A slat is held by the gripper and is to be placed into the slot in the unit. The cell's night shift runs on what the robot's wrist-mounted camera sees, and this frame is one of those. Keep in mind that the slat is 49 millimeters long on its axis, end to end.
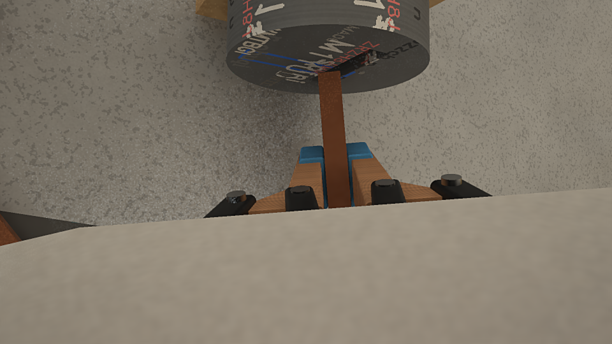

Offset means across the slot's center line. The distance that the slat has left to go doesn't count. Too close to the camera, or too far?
Too far.
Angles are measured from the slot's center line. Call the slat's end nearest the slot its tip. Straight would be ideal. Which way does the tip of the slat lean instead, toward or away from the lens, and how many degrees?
Toward the lens, 3°
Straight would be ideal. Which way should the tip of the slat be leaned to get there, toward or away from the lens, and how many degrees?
Away from the lens, 3°
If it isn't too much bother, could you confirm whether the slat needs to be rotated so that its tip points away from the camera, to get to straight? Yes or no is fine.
Yes
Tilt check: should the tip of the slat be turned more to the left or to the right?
right
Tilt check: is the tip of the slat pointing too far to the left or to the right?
left
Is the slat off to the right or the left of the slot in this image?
The left
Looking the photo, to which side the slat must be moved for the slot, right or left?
Right
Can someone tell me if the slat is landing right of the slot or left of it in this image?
It's landing left of it.
